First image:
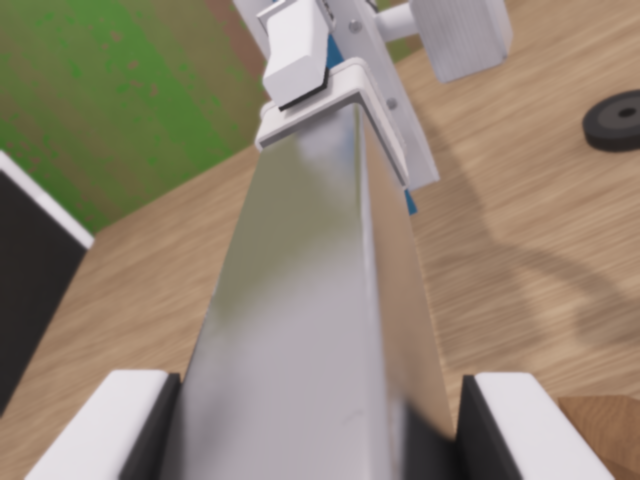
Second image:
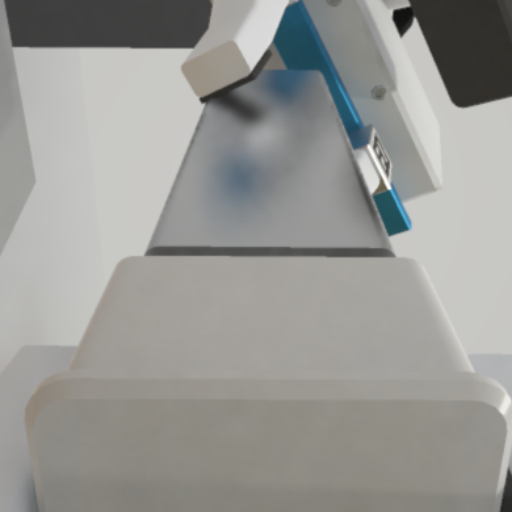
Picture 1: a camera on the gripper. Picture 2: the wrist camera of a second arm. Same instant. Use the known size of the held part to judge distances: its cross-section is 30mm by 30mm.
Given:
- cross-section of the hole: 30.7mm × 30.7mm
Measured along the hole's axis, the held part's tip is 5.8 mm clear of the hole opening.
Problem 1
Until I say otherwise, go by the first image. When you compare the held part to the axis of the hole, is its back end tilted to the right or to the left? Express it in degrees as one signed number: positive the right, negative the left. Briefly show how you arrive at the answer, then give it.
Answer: Tip at (333,173)
50 mm back along its center line: (328,292)
If it were straight, that would be at (328,293)
The difference has a component of 0.5 px to the left
At about 5.34 px/mm, that's 0.5 / 5.34 = 0.1 mm
Its back end leans asin(0.1 / 50) = 0° that way
Answer: 0
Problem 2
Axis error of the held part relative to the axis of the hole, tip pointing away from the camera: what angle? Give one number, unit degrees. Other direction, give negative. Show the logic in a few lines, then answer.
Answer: Tip at (333,173)
50 mm back along its center line: (328,292)
If it were straight, that would be at (328,293)
The difference has a component of 0.4 px nearer to the camera
At about 4.1 px/mm, that's 0.4 / 4.1 = 0.1 mm
Its back end leans asin(0.1 / 50) = 0° that way
Answer: 0
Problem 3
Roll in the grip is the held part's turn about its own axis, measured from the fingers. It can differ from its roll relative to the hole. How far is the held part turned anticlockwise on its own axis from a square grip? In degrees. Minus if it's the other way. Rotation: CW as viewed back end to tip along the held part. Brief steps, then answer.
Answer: Across its tip, its midline runs from (285,195) to (383,149)
Square in the fingers, that would run from (278,172) to (388,174)
So it's rolled about 29° anticlockwise
Answer: 29
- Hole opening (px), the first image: (333,164)
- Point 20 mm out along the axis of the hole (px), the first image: (332,199)
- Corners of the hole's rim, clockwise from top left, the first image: (258,142), (359,90), (405,185), (312,226)
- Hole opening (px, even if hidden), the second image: (269,385)
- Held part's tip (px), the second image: (269,355)
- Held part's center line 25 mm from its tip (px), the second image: (269,263)
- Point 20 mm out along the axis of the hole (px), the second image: (269,297)
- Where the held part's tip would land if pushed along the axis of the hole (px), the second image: (269,385)
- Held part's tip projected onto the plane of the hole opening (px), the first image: (333,164)
